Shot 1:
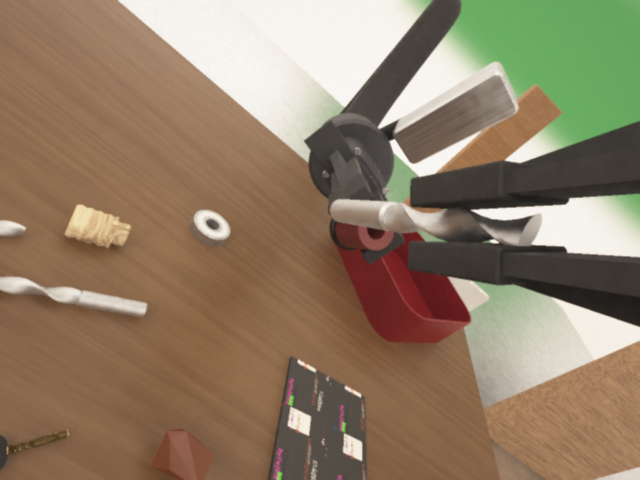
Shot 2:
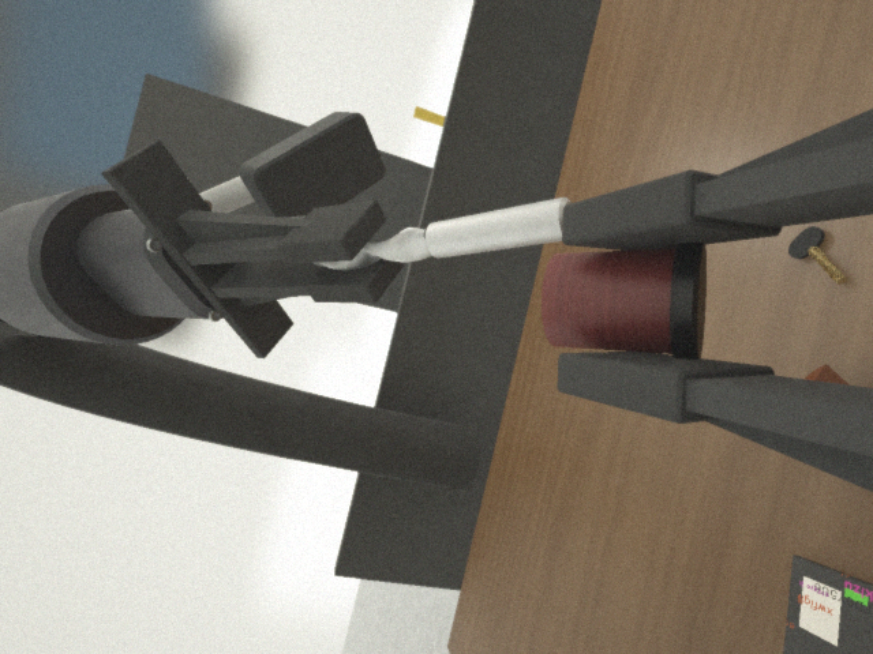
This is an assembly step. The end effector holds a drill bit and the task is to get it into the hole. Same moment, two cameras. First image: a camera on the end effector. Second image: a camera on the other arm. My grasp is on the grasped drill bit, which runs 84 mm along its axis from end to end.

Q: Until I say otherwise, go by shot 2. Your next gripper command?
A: Swing the drill bit's rear end 4.3° toward the top of the picture and 3.5° toward the viewer, pivoting on its leading end. Move the drill bit 17.3 mm toward the bottom of the picture and 11.3 mm toward the viewer. Then push it straight in.
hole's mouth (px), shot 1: (376,228)
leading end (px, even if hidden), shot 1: (339,210)
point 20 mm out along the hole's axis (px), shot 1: (405,228)
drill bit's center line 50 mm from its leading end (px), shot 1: (417,219)
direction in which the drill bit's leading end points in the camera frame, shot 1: [-0.40, -0.13, 0.91]
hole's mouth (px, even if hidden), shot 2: (557,300)
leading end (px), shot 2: (570,218)
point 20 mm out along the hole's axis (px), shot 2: (471,299)
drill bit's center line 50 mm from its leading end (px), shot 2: (399,246)
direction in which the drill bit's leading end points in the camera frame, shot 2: [0.80, -0.03, -0.59]
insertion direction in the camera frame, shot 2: [0.84, 0.04, -0.54]
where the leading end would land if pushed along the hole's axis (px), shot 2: (573,217)
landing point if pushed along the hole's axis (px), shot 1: (338,210)
